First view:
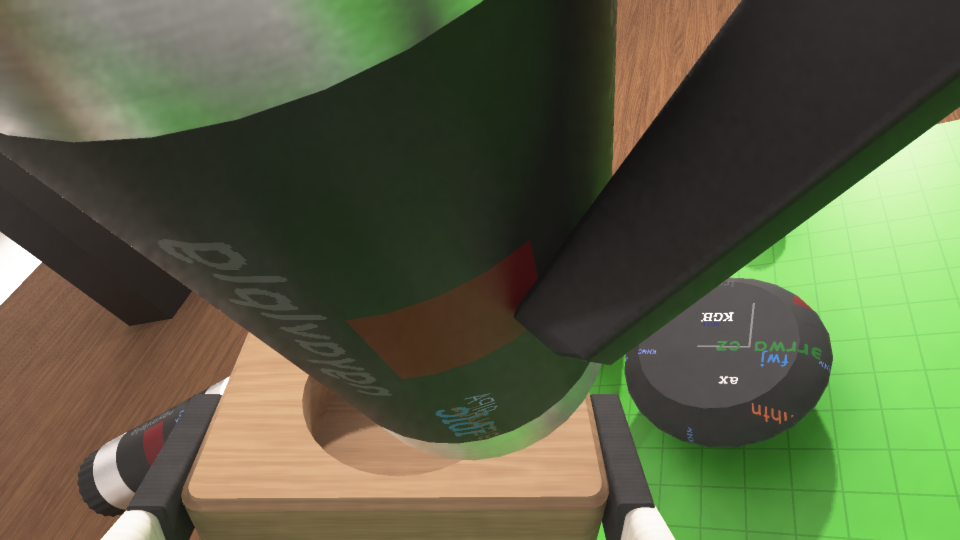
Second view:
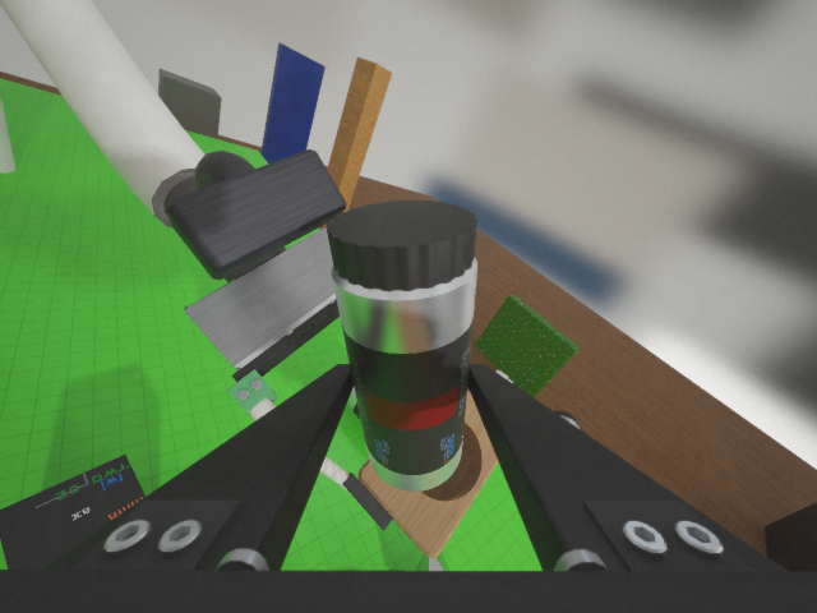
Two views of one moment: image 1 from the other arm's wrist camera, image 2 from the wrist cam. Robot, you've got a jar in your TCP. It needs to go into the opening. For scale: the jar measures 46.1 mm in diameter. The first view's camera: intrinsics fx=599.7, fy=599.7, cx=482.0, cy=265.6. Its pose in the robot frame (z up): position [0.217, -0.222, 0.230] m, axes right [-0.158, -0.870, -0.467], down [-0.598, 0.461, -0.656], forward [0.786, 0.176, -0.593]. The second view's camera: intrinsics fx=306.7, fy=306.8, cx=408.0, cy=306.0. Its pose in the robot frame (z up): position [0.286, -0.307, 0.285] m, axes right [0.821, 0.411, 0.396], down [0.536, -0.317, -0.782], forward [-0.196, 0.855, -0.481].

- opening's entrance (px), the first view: [407, 386]
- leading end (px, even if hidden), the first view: [475, 329]
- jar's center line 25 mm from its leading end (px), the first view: [444, 264]
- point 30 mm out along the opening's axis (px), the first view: [400, 286]
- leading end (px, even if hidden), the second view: [414, 444]
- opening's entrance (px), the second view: [443, 453]
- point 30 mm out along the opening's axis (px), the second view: [456, 446]
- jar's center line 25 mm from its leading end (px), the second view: [412, 412]
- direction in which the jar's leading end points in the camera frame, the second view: [0.05, 0.84, 0.54]
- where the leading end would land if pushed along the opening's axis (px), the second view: [405, 453]
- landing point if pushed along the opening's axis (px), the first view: [473, 446]
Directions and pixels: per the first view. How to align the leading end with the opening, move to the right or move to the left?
left
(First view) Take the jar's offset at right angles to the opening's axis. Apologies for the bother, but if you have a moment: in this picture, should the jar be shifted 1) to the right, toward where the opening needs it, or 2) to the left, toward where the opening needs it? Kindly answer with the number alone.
2
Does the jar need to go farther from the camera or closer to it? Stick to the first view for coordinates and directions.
Farther from the camera, by 17.7 mm.
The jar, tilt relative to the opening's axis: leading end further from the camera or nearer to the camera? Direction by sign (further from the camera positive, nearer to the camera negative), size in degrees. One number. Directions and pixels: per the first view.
+24
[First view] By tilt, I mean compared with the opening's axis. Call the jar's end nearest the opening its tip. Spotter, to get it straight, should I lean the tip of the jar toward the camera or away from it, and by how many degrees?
Toward the camera, 24°
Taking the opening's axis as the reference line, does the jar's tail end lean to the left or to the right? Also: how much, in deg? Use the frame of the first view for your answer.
13 deg left
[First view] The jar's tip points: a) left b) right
b
